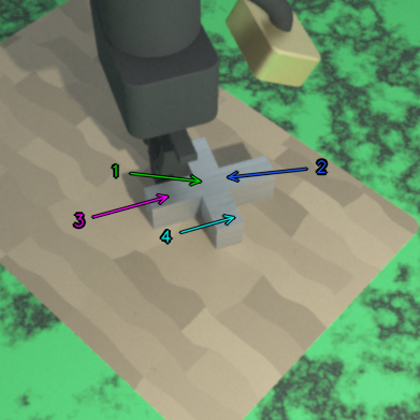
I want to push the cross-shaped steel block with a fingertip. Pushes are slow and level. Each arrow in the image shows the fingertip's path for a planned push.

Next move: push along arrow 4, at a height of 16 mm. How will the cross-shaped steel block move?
It slides, and turns counterclockwise by about 25° (seen from above).
